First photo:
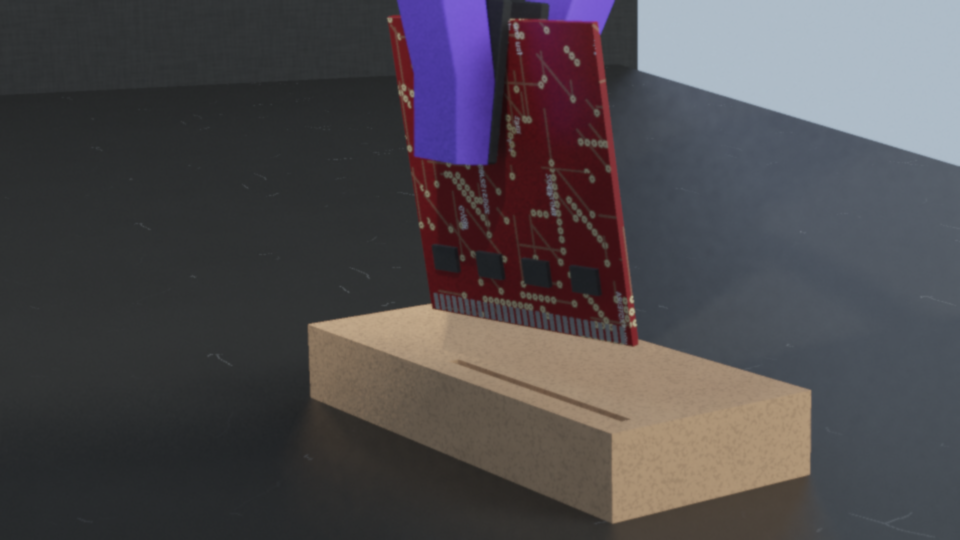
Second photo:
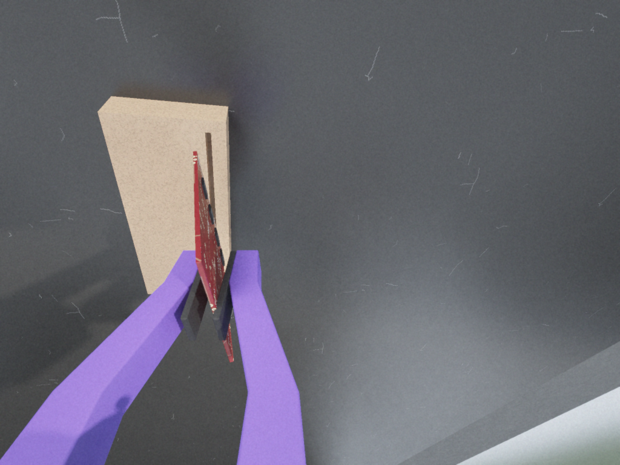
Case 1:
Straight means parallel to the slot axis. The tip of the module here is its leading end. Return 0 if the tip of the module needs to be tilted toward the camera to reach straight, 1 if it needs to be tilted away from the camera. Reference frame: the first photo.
0
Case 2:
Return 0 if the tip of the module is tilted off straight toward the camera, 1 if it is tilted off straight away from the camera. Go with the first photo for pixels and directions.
1
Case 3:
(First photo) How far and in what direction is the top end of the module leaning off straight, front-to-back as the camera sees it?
4° toward the camera
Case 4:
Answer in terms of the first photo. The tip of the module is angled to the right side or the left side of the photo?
It is angled to the right side.
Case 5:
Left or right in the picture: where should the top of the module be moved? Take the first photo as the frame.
Right
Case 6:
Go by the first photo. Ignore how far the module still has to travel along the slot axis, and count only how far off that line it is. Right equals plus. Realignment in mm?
0.8 mm
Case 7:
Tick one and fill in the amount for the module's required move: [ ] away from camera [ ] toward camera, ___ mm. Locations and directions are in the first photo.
Toward camera, 0.9 mm
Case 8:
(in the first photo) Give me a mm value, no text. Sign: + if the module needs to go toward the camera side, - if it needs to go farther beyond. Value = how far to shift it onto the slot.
0.9
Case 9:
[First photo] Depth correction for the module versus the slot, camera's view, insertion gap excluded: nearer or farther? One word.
nearer
